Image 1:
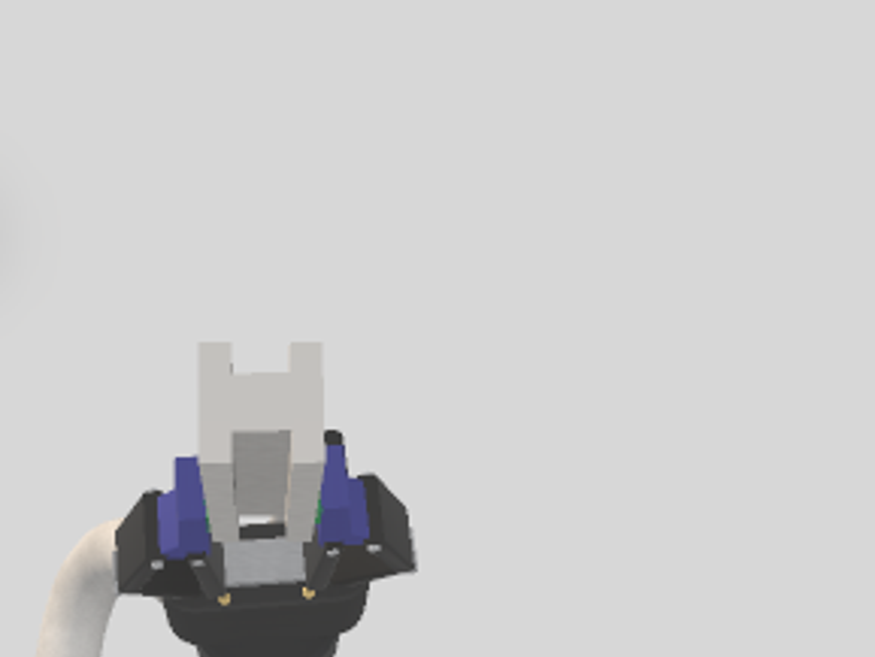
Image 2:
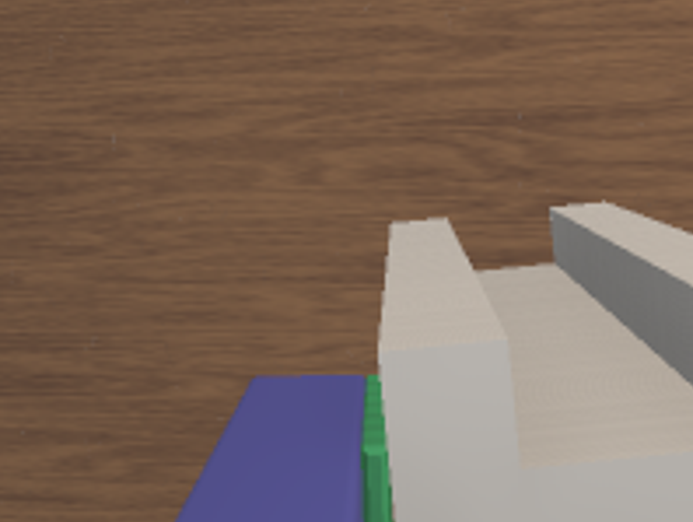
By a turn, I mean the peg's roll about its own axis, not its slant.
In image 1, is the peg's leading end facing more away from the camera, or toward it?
toward
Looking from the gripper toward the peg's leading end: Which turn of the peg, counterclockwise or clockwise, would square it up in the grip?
clockwise
